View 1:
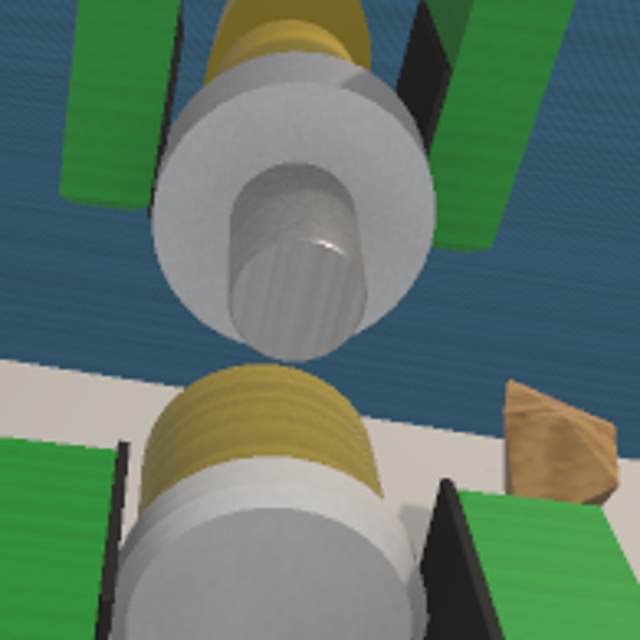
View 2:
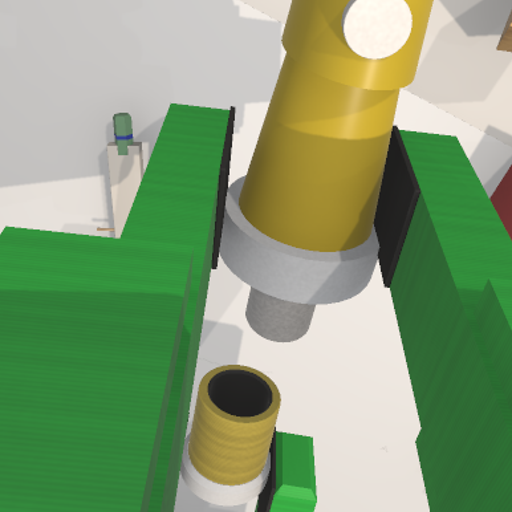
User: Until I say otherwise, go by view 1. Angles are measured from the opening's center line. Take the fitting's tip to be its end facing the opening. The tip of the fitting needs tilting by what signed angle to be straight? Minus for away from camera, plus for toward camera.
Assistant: +7.0°
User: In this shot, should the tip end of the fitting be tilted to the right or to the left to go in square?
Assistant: It should be tilted to the right.
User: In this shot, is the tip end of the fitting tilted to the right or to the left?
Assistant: It's tilted to the left.
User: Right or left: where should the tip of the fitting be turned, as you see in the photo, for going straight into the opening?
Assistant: right
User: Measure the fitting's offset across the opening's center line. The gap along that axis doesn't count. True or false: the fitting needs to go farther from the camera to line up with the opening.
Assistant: True
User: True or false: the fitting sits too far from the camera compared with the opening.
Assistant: False
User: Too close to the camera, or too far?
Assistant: Too close.
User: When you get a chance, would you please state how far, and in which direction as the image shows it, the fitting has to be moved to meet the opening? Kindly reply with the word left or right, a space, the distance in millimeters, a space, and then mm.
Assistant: left 6 mm
